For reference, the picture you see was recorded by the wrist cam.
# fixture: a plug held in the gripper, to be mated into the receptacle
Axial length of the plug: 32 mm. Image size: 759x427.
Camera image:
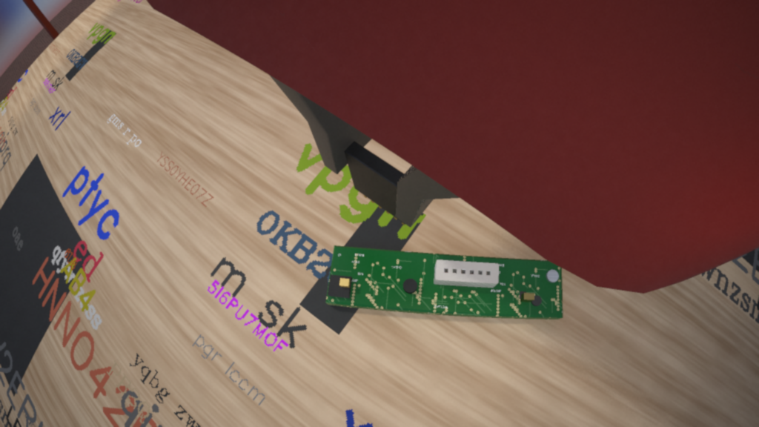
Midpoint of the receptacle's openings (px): (467, 271)
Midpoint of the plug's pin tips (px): (384, 209)
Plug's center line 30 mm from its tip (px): (379, 169)
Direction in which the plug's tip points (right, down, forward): [0.07, 0.37, 0.92]
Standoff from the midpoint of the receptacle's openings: 2.29 cm
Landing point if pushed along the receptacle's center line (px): (387, 231)
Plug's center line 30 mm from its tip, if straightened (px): (378, 167)
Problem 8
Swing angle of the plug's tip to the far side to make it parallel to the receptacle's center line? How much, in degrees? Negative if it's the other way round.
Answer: -1.1
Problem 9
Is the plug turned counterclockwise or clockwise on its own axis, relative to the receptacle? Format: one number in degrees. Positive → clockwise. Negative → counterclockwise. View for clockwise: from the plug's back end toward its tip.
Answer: 32.7
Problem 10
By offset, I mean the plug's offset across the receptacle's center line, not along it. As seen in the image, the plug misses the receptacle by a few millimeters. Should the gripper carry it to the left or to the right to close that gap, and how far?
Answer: To the right, 35.3 mm
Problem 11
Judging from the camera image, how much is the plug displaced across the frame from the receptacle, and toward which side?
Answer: 35.3 mm toward the left
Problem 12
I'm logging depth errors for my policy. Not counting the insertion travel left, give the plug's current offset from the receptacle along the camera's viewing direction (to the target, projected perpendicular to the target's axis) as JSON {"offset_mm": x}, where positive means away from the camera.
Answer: {"offset_mm": 11.0}
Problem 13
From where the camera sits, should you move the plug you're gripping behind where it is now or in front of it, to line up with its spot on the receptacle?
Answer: In front
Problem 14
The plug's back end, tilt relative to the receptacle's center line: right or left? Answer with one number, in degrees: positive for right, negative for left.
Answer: 0.5
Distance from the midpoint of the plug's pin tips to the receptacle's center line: 3.70 cm
